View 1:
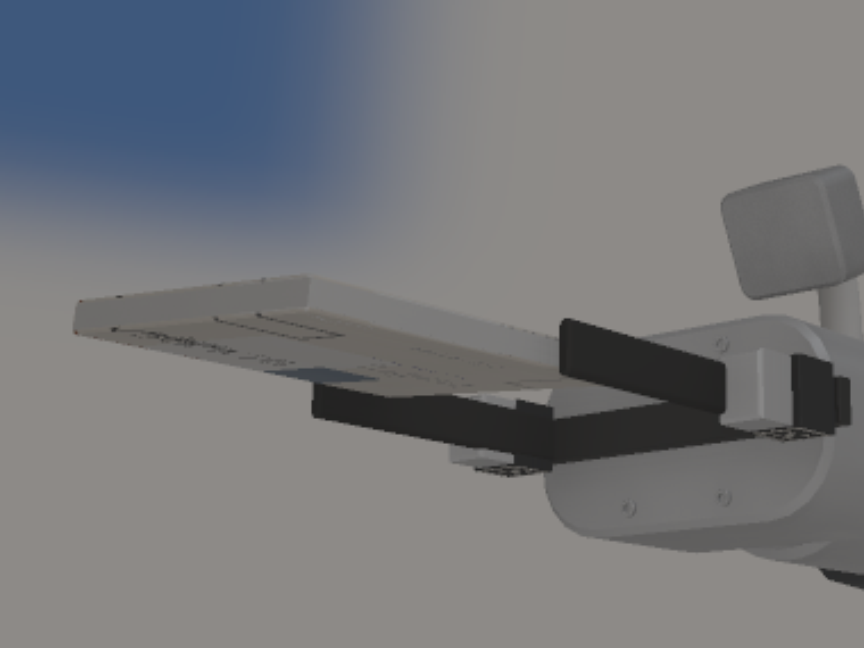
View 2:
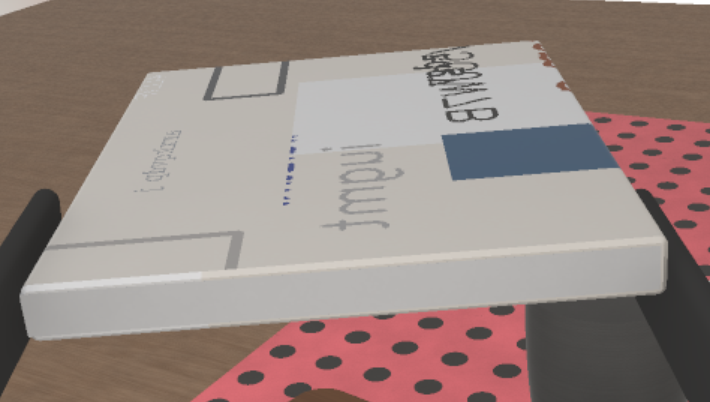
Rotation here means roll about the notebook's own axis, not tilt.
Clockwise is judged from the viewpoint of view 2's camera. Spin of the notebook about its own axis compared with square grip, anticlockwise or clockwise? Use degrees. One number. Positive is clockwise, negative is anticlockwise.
-5
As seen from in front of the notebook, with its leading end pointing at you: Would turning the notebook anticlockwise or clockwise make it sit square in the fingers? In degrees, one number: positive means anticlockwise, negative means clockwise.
5
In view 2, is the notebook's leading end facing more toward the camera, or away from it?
away
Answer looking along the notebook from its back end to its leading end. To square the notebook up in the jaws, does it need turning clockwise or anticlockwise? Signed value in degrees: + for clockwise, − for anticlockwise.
5
